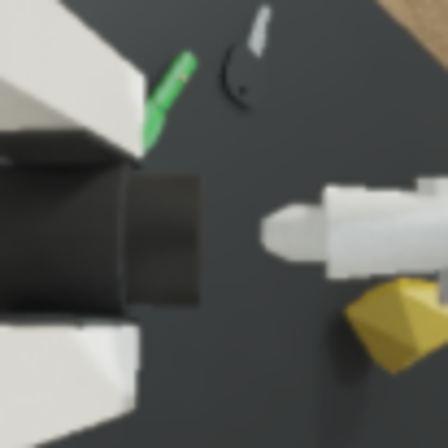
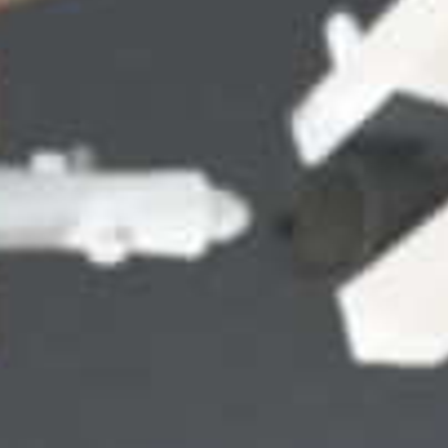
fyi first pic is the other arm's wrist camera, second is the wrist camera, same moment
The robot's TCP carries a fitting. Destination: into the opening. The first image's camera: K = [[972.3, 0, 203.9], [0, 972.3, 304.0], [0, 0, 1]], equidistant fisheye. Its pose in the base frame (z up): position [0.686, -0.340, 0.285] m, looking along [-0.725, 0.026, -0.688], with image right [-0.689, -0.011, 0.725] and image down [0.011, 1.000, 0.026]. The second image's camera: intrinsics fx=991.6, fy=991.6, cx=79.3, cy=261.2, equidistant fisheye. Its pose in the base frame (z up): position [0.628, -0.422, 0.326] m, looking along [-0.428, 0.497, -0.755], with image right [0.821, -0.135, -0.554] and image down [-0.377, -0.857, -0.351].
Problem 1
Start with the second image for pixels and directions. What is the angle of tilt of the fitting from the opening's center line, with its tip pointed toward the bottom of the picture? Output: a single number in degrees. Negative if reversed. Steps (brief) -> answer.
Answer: Tip at [241, 215]
30 mm back along its center line: [52, 209]
If it were straight, that would be at [49, 210]
The difference has a component of 0.8 px toward the top of the picture
At about 7.09 px/mm, that's 0.8 / 7.09 = 0.1 mm
Its back end leans asin(0.1 / 30) = 0° that way
So: 0
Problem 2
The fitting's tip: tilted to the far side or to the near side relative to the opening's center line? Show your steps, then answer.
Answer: If it were straight, the fitting would be seen about 65° from end-on
It's seen about 62° from end-on
Its back end leans 65 - 62 = 3° to the near side, so its tip points to the far side
So: far side
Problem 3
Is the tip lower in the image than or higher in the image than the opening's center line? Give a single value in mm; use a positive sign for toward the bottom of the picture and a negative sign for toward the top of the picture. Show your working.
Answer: Tip at [241, 215], opening at [285, 218]
Gap along the axis ≈ 8.5 mm
Pushed straight in, it lands at [291, 216]
Its miss has a component of 1.8 px toward the top of the picture
Scale that way ≈ 6.43 px/mm
Offset = 1.8 / 6.43 = 0.3 mm
So: -0.3
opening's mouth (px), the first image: [200, 239]
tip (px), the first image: [264, 234]
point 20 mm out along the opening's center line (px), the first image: [348, 241]
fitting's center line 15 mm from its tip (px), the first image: [377, 232]
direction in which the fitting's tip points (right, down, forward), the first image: [-1.00, 0.01, 0.07]
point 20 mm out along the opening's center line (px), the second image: [167, 214]
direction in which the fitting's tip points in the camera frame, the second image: [0.95, 0.01, 0.32]
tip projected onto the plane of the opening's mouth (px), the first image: [199, 233]
